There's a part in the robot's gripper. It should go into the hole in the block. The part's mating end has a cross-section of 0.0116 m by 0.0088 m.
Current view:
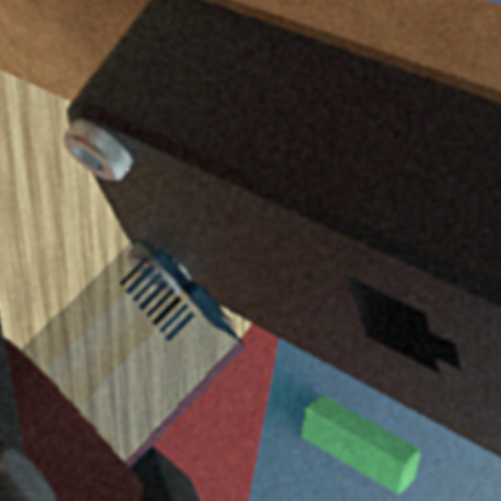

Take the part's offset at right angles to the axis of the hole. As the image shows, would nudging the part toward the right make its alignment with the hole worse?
No

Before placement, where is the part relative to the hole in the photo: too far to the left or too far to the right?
It's too far to the left.

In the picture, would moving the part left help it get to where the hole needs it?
No

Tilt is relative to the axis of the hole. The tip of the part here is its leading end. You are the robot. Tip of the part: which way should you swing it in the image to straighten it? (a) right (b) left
b

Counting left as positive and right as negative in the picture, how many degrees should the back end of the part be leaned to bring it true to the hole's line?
-10°

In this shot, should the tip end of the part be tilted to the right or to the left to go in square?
It should be tilted to the left.

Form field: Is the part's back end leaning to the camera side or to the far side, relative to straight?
The back end leans 5° to the far side.

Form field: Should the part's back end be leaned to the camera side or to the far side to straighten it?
The back end should be leaned 5° to the camera side.

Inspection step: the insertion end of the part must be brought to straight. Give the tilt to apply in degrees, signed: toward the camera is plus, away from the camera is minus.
-5°
